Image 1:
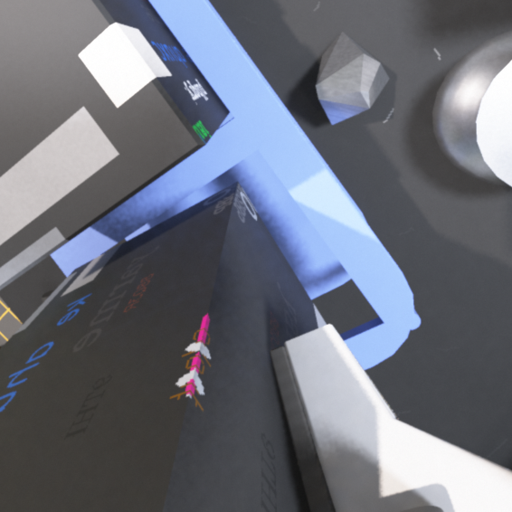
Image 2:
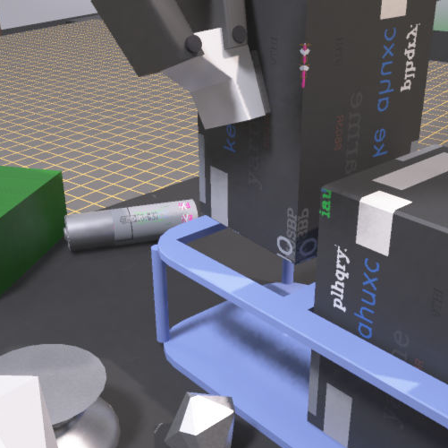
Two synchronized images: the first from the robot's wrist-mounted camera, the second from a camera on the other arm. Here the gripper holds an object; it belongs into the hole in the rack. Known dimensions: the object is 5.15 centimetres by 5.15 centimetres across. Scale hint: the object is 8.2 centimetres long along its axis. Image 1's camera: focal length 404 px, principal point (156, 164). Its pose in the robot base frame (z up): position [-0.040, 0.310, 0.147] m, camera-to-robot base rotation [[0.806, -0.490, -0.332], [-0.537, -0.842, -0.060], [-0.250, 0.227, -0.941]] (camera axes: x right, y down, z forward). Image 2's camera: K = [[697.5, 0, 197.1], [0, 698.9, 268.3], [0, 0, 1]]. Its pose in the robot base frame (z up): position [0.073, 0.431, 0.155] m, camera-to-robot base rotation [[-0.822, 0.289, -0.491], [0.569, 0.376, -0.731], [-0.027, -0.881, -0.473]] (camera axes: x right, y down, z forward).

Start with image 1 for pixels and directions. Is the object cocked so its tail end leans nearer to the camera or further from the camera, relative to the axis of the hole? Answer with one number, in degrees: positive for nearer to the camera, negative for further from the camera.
0.0

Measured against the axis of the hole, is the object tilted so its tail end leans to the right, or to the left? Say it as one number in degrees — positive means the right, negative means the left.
0.0

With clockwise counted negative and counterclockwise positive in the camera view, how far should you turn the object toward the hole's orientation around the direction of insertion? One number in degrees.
+4.6°

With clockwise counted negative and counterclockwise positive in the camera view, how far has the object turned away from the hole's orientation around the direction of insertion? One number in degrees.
-4.6°

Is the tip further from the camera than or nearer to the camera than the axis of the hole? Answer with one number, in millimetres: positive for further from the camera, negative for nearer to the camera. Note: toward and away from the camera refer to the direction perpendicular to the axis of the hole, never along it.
+4.7

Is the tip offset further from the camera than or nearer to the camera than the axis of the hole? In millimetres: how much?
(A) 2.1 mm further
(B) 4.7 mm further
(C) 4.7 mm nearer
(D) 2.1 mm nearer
B
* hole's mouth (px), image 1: (231, 286)
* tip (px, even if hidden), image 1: (203, 309)
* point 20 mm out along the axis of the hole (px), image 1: (225, 331)
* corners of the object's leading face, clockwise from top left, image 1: (79, 269), (236, 184), (343, 356), (174, 413)
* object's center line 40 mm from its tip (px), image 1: (169, 444)
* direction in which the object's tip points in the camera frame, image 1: [0.25, -0.23, 0.94]
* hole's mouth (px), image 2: (283, 241)
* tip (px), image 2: (301, 218)
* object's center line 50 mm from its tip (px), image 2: (308, 75)
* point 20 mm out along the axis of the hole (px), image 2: (285, 188)
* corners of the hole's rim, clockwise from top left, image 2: (175, 239), (282, 199), (394, 244), (283, 297)
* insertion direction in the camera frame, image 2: [0.03, 0.88, 0.47]
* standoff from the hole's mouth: 7.0 mm
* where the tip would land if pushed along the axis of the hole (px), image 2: (300, 236)
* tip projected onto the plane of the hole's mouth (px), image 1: (206, 295)
